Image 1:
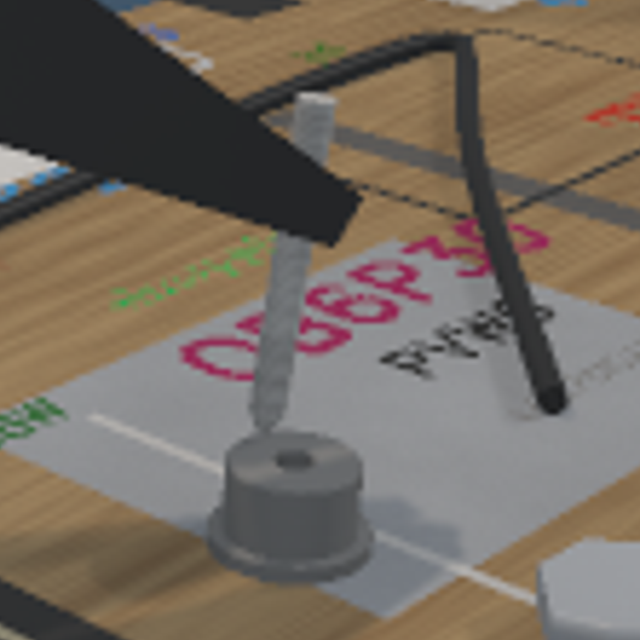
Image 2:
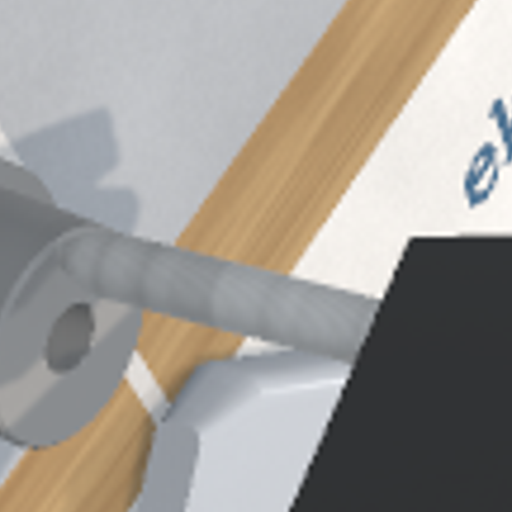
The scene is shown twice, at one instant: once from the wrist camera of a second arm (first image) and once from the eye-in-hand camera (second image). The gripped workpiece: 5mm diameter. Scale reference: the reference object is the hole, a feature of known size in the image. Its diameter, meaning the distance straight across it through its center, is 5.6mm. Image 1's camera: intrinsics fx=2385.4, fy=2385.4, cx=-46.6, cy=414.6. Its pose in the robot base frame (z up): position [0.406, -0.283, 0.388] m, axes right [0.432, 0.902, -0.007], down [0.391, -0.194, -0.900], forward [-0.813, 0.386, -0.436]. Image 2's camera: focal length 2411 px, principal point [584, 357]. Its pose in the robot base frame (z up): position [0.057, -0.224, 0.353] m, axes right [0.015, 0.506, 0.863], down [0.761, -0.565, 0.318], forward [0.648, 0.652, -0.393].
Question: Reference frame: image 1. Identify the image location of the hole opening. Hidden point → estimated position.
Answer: [294, 459]

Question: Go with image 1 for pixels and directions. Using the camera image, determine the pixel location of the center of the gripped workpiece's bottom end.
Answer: [263, 432]

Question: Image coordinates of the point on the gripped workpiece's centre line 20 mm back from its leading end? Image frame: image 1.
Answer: [286, 291]

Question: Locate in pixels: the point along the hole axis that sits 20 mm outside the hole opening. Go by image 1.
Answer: [302, 319]

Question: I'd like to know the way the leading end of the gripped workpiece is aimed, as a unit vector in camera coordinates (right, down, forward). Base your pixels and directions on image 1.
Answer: [-0.10, 0.92, 0.37]

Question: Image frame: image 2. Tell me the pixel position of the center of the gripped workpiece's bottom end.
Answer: [62, 252]

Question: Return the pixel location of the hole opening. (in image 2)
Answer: [71, 339]

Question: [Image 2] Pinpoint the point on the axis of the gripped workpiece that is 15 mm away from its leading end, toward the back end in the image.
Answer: [238, 298]

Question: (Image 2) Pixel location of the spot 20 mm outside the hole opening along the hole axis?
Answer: [286, 426]

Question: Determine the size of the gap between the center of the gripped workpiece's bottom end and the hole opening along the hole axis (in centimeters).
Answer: 0.03

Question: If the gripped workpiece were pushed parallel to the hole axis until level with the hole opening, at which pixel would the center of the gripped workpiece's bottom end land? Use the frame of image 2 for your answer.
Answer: [59, 251]

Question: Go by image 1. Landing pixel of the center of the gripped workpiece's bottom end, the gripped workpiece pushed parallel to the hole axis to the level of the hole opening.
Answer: [263, 434]

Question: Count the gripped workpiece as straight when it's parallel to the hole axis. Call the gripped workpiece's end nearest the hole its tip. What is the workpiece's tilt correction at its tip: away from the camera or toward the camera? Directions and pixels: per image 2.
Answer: The tip needs 4° away from the camera.

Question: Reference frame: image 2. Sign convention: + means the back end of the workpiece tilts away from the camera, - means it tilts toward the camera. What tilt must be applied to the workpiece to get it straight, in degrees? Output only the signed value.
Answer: -4

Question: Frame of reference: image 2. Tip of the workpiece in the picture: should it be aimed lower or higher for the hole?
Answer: higher

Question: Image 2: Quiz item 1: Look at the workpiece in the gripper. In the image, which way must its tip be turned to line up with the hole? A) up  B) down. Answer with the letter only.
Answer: A

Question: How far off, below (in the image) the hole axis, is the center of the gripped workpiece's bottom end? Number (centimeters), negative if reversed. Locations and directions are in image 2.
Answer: -0.58

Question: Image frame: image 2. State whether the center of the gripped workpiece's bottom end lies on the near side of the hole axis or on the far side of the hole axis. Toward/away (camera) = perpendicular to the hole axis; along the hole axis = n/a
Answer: Near side

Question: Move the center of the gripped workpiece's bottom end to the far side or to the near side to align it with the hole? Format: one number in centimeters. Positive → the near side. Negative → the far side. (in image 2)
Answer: -0.58
